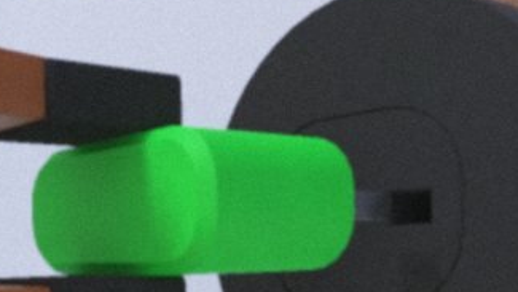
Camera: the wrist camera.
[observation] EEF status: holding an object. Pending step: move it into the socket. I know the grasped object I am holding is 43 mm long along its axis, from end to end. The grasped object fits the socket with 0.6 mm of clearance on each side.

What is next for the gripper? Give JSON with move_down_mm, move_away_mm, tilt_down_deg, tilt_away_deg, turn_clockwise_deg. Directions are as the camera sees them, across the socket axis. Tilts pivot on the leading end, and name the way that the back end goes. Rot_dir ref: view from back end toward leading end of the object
{"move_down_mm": 0.1, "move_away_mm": 0.0, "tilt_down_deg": 0, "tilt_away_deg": 0, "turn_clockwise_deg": 0}
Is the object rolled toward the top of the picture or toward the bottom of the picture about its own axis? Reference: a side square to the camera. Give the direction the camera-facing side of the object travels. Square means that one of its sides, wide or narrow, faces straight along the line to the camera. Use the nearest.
Up
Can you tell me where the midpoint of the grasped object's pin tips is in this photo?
(320, 210)
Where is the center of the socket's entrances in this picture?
(353, 211)
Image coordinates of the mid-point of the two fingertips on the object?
(144, 208)
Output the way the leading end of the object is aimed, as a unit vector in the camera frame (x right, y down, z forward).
[0.81, -0.04, 0.59]
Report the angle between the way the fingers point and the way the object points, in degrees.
0 degrees
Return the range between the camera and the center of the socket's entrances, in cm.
14.8 cm
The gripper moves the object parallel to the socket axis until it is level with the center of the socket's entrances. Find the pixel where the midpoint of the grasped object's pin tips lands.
(353, 210)
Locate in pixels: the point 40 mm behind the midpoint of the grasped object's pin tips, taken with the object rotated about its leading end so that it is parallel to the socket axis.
(122, 207)
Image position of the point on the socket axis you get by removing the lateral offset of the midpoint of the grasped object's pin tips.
(320, 211)
